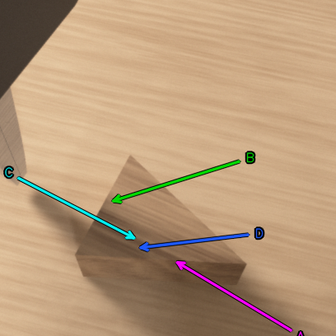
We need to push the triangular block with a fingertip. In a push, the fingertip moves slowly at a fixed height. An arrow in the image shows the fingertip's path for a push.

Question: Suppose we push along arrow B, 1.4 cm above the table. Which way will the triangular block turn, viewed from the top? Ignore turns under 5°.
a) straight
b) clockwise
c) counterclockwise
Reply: c
